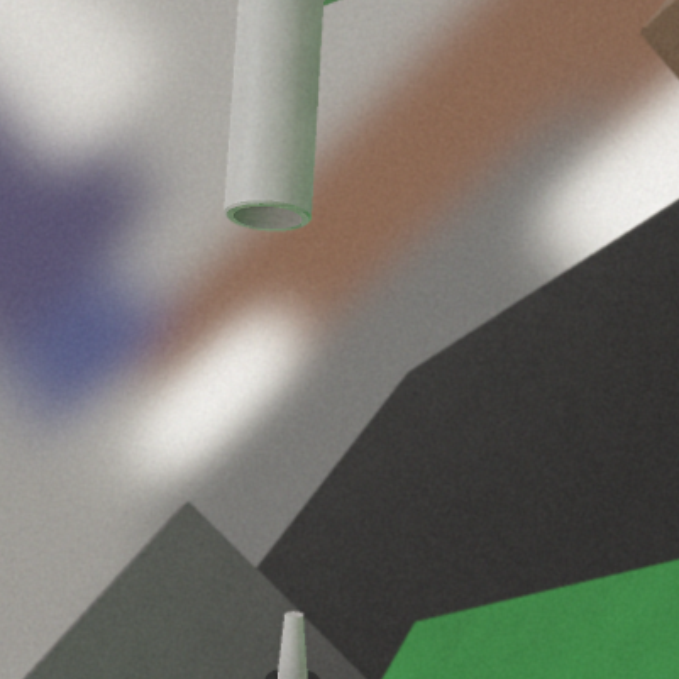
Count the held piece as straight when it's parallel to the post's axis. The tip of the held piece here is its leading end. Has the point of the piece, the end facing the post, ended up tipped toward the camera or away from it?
Toward the camera
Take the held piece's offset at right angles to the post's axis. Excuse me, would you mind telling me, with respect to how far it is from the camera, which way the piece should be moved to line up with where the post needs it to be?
Nearer the camera
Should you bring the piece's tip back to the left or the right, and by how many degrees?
The right, 2°
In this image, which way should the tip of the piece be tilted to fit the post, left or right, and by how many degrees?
Right, 2 degrees
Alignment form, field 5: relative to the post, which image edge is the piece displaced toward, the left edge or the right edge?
Left edge
